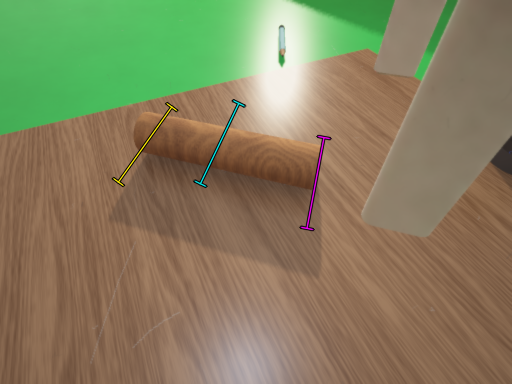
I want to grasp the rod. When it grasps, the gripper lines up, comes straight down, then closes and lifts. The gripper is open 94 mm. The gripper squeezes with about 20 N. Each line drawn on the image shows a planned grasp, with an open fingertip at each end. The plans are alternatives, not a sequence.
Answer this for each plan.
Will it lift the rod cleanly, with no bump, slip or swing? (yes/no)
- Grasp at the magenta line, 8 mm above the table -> yes
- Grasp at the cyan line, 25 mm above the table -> no
